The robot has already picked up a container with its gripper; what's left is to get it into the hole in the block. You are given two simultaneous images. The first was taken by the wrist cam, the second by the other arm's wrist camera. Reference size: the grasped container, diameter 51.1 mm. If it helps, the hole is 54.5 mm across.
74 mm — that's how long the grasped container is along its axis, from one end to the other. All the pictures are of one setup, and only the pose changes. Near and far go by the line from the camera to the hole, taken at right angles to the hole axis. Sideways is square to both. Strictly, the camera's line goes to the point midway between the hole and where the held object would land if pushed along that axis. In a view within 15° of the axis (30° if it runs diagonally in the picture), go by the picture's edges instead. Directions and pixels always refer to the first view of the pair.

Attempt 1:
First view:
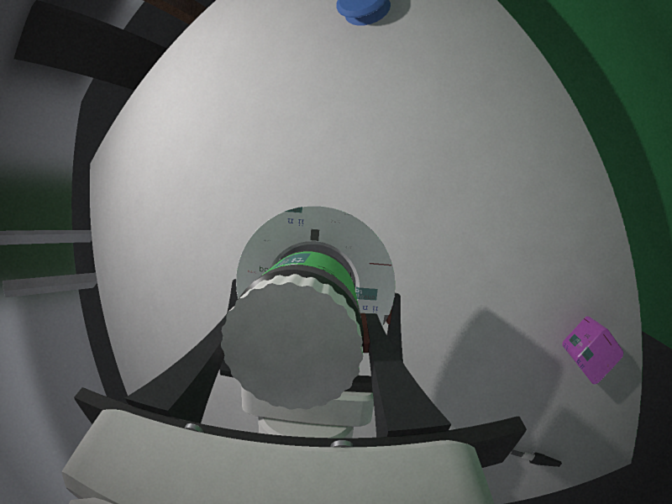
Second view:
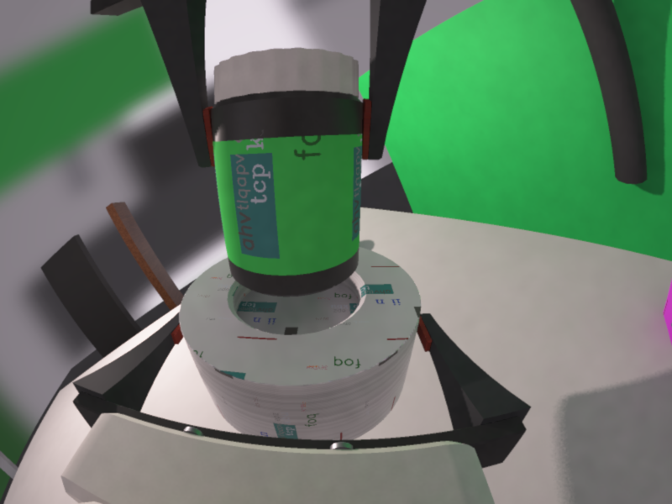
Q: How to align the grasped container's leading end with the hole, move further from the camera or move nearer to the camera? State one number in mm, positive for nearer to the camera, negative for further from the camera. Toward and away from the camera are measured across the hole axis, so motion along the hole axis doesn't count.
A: 0.0

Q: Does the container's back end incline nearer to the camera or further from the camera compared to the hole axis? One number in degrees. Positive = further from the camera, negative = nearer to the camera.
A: 0.0

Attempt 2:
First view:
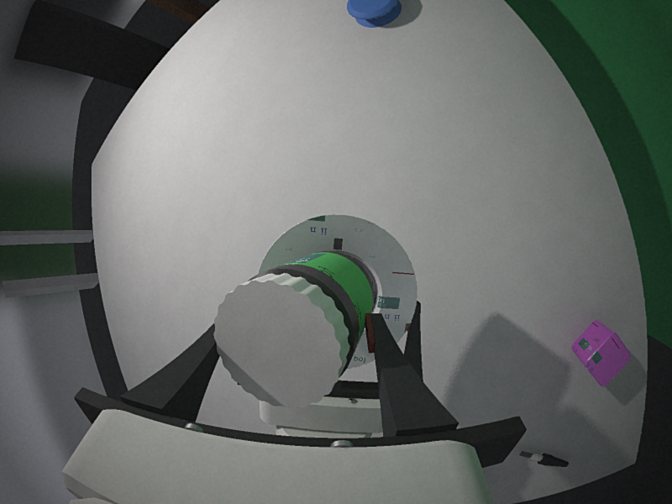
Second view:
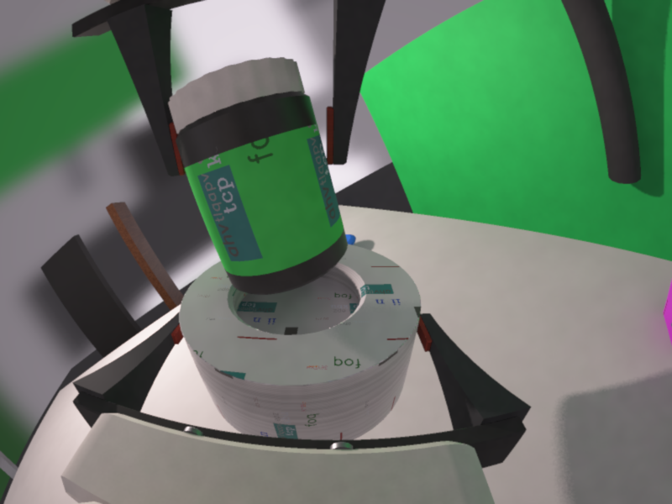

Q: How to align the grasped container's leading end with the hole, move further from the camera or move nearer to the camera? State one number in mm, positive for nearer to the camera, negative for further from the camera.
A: -4.6

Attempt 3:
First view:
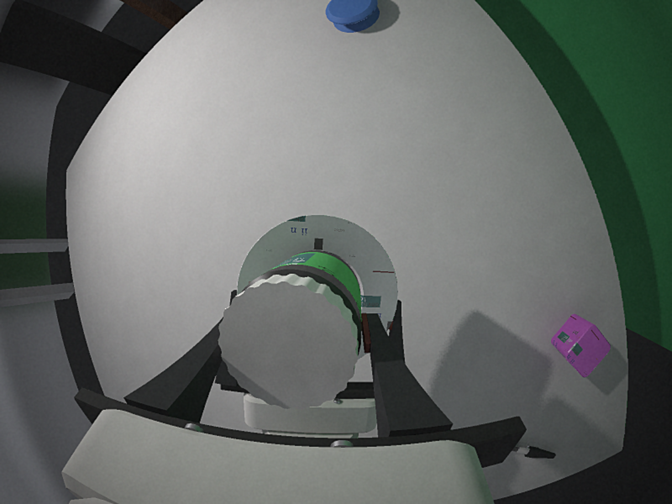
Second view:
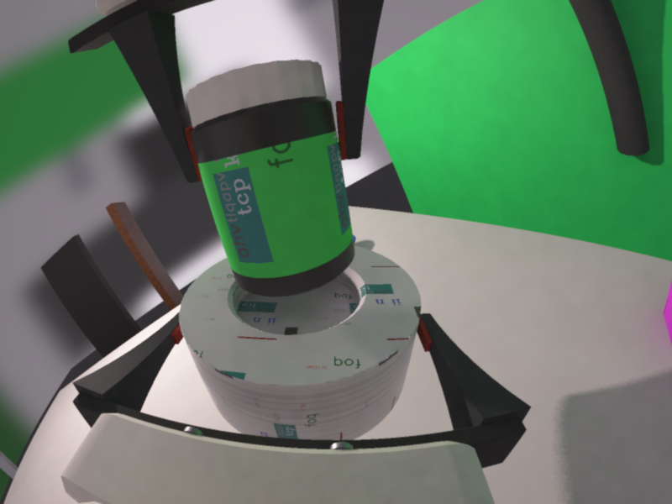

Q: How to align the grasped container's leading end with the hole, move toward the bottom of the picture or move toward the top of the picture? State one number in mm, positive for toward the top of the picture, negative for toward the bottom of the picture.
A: -4.9

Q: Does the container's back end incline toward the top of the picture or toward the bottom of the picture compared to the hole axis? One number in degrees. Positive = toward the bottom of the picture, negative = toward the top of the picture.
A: 0.8

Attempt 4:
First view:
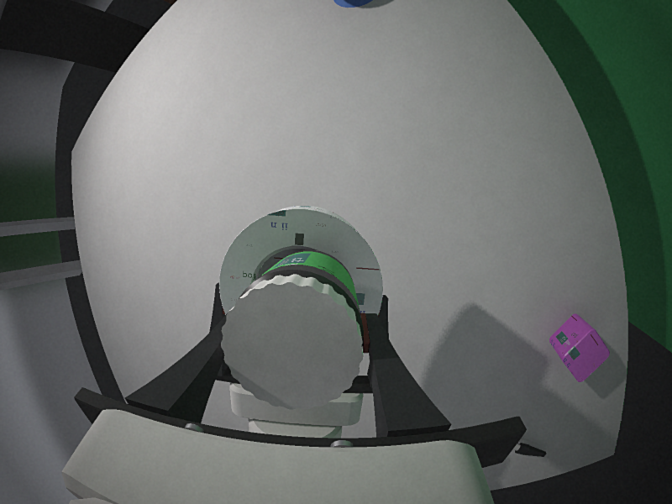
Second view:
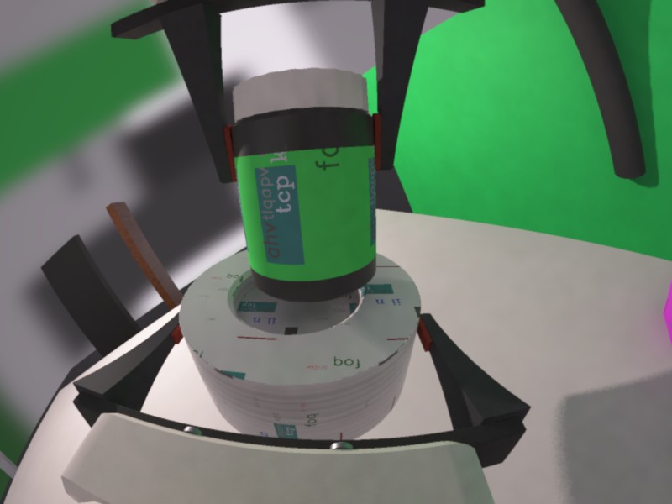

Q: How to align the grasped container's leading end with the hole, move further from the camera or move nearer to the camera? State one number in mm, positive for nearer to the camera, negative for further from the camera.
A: -3.8

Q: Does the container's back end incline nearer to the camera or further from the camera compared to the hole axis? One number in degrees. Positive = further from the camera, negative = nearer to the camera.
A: -3.7

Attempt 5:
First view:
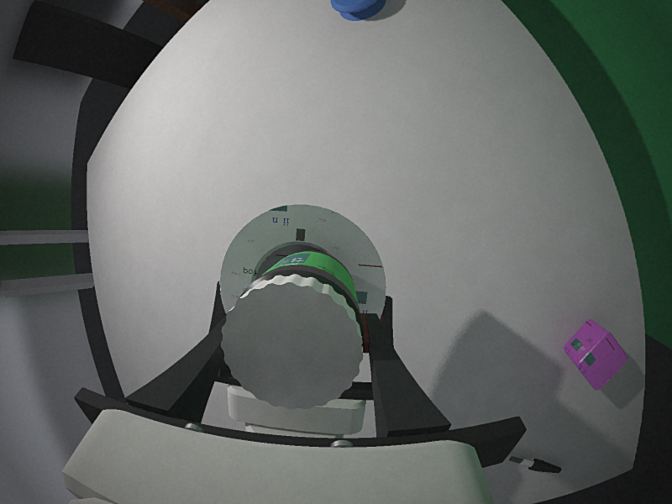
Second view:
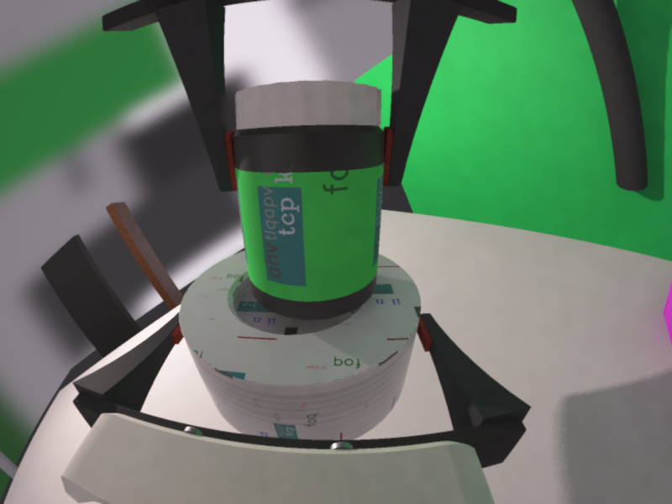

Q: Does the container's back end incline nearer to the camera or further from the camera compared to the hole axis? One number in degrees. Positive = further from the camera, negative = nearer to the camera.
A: 0.0
